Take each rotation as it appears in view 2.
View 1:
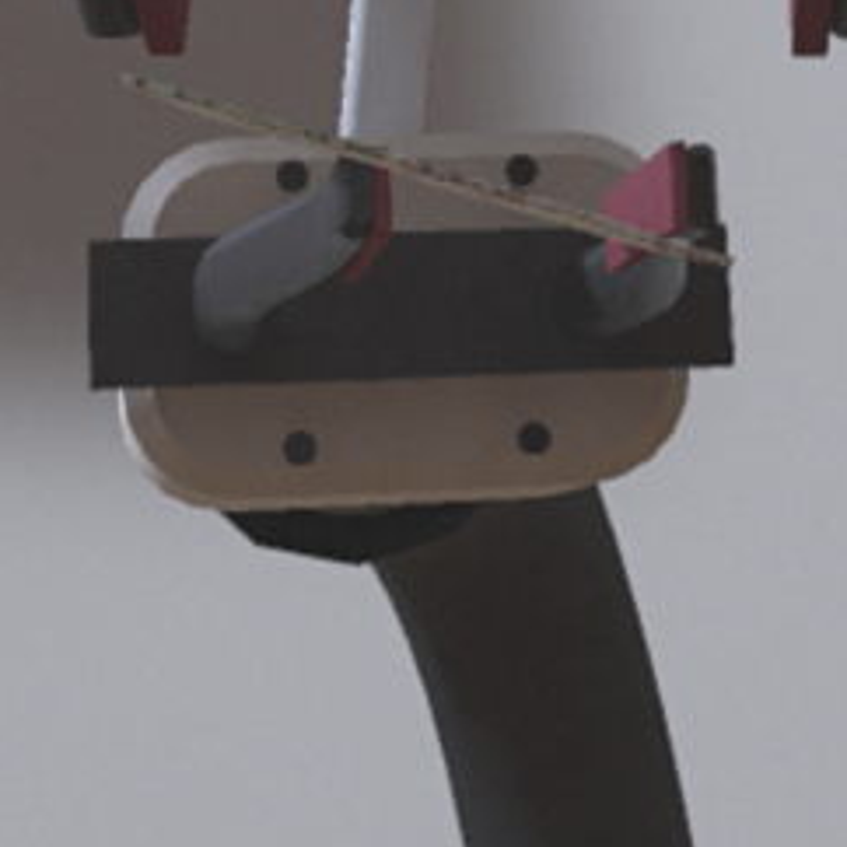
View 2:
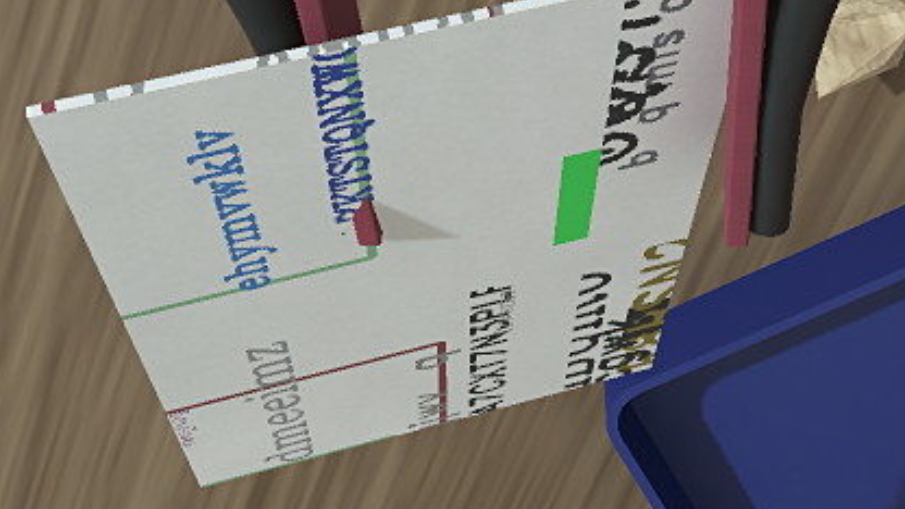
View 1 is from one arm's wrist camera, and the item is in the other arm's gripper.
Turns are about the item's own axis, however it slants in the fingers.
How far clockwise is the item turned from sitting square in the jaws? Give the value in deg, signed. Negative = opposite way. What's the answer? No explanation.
-18

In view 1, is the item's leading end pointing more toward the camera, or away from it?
Toward

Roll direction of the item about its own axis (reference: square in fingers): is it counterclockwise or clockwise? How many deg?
Counterclockwise, 18 degrees
